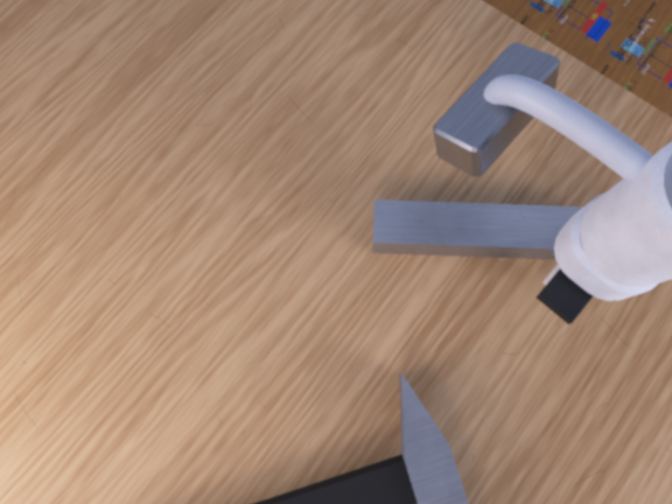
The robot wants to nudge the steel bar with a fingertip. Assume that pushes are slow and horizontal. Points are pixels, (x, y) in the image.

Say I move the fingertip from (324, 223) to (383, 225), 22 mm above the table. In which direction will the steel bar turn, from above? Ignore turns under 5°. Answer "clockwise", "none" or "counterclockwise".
none
